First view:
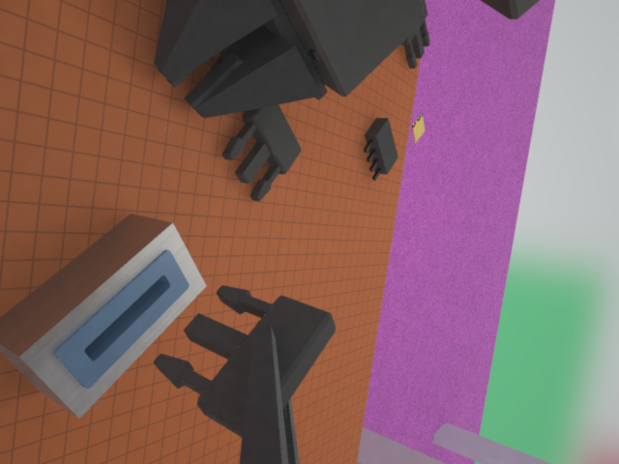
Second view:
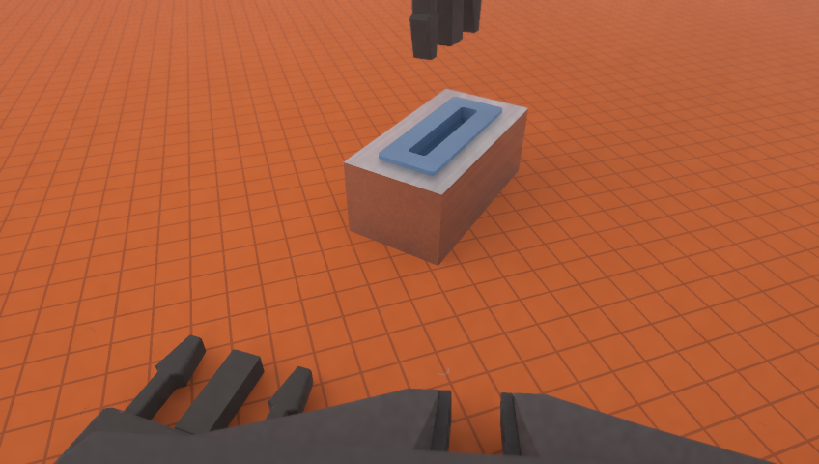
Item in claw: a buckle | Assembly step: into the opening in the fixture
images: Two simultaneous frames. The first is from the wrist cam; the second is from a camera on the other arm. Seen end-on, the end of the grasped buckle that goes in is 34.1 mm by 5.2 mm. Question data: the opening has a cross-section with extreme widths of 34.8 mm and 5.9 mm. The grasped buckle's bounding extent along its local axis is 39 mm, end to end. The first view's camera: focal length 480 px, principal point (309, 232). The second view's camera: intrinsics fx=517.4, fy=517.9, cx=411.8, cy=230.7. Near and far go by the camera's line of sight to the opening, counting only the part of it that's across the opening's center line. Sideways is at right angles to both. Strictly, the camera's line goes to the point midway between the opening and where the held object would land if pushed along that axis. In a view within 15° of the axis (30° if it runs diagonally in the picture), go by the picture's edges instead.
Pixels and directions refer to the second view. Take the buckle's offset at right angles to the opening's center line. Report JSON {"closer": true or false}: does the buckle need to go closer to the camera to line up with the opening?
{"closer": false}
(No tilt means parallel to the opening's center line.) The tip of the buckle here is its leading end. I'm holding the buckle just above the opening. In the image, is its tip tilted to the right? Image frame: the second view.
Yes
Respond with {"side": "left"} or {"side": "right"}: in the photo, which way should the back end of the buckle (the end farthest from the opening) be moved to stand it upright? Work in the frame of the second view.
{"side": "right"}
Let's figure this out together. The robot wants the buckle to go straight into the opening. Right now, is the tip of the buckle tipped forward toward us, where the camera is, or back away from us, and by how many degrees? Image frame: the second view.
Forward toward us, 3 degrees.
